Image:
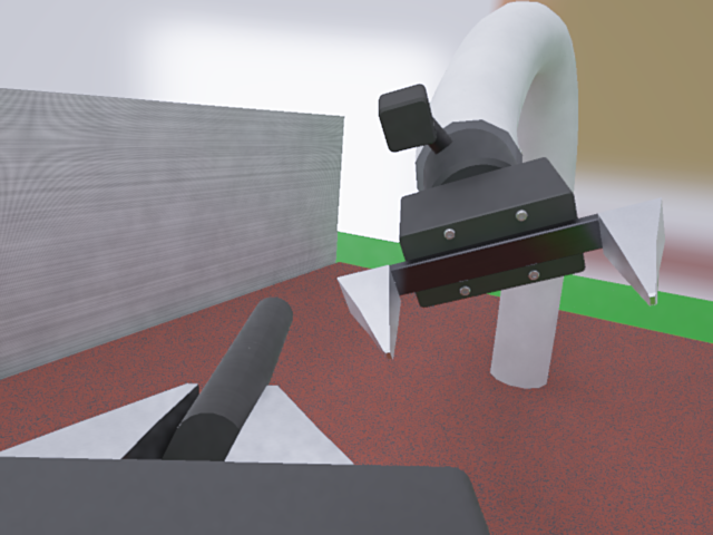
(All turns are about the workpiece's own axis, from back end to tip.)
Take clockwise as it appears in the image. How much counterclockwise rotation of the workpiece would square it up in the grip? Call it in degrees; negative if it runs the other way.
26.0
